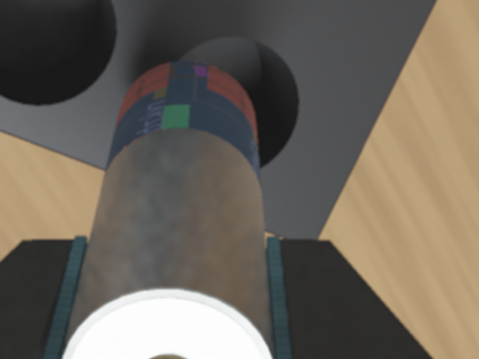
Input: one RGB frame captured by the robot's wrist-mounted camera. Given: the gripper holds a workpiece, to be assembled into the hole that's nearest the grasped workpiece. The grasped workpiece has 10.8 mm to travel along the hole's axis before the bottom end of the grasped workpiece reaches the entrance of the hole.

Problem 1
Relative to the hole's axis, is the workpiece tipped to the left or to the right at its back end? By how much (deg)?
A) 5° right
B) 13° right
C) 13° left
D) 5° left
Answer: C
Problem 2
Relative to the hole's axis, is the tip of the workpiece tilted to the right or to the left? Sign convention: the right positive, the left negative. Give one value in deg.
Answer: 13
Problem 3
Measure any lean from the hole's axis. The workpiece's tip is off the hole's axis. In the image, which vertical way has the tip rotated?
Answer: Up
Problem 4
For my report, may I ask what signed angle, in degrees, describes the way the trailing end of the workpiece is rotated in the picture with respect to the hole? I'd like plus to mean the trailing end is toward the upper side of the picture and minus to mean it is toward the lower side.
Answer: -5°
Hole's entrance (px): (229, 109)
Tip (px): (186, 126)
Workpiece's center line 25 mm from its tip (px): (181, 193)
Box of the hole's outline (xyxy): [157, 36, 299, 178]
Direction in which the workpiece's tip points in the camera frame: [-0.01, -0.41, 0.91]
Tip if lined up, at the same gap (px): (246, 126)
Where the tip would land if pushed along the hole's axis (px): (172, 108)
